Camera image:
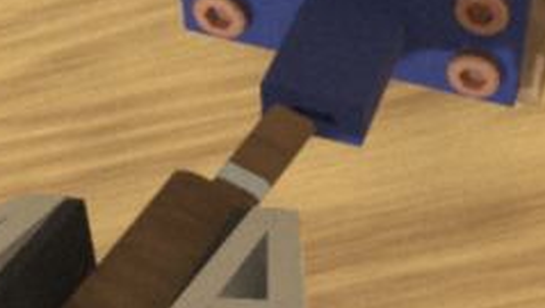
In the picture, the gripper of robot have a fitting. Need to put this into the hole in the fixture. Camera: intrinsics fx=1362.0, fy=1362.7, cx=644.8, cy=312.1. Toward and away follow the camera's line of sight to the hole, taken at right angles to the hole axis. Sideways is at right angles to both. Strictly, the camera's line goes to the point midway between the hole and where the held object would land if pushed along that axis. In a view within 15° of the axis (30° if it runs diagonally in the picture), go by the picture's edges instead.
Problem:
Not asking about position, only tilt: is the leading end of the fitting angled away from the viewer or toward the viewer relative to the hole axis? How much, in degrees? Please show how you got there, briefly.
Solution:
If it were straight, the fitting would be seen about 46° from end-on
It's seen about 62° from end-on
Its back end leans 62 - 46 = 16° away from the viewer, so its leading end points toward the viewer
Answer: 16° toward
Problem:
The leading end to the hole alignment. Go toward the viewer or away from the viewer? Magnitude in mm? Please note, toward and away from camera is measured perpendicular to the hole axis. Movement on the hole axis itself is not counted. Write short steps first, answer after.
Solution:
Leading end at (294, 114), hole at (312, 115)
Gap along the axis ≈ 6.0 mm
Pushed straight in, it lands at (310, 80)
Its miss has a component of 30.6 px toward the viewer
Scale that way ≈ 6.06 px/mm
Offset = 30.6 / 6.06 = 5.0 mm
Answer: 5.0 mm away
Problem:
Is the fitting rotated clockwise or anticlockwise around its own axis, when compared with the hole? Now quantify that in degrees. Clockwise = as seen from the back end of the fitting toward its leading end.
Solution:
3° clockwise
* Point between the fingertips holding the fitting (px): (171, 269)
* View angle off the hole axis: 46°
